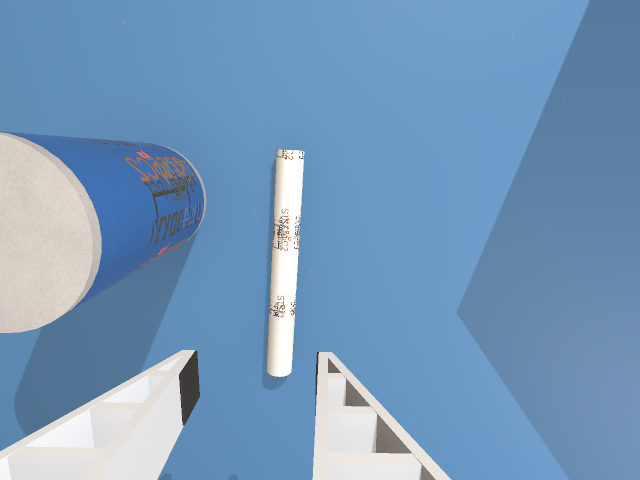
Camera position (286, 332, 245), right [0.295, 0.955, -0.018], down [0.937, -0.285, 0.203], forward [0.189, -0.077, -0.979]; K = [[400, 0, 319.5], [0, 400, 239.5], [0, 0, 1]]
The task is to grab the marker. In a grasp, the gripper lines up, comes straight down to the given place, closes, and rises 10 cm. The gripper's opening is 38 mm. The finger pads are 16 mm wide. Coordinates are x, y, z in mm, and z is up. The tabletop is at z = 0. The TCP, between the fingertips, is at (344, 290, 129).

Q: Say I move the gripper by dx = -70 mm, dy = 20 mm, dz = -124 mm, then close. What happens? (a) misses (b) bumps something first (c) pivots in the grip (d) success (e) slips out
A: d

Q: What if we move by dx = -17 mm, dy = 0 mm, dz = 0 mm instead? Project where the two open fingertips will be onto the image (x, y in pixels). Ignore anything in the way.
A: (180, 327) and (301, 329)

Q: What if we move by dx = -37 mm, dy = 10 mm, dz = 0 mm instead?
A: (186, 258) and (312, 259)

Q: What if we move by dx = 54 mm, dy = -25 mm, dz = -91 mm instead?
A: (241, 382) and (307, 383)

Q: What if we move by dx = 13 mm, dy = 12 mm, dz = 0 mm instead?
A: (247, 399) and (364, 401)

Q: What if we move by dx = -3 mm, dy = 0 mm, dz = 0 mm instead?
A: (195, 366) and (314, 368)

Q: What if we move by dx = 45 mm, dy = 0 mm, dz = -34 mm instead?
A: (261, 422) and (350, 424)

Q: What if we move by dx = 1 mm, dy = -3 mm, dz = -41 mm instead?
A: (223, 325) and (313, 326)

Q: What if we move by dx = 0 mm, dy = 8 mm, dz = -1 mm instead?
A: (221, 365) and (339, 367)
